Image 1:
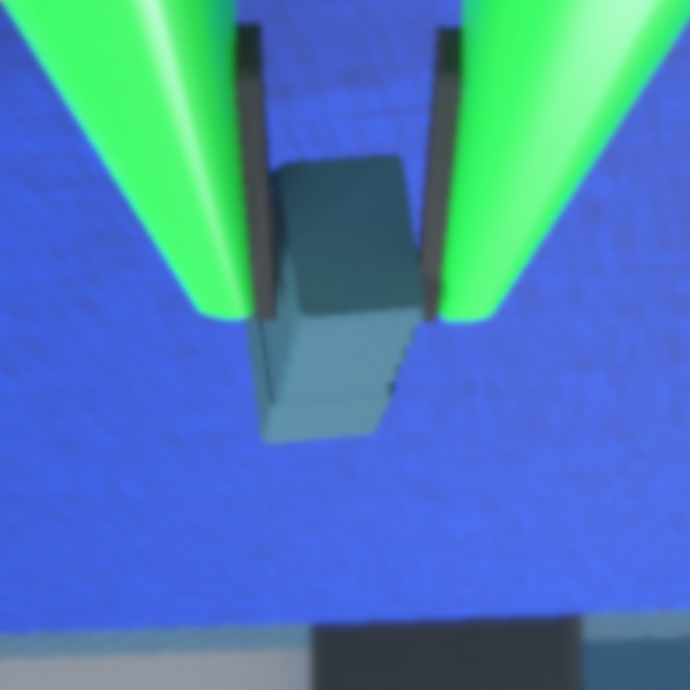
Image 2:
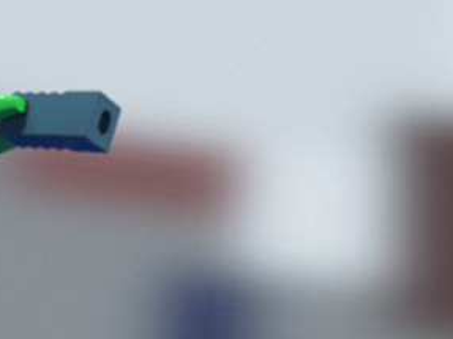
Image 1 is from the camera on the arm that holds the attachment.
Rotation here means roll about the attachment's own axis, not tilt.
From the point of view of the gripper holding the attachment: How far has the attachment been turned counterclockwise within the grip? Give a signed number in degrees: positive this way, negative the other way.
8
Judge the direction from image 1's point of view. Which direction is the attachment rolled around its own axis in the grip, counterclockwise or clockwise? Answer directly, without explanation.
counterclockwise
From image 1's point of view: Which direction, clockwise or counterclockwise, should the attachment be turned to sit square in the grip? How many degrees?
clockwise, 8 deg
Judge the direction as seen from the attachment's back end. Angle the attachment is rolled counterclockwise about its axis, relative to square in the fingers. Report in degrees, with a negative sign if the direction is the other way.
8
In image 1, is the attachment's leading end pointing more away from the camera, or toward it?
away
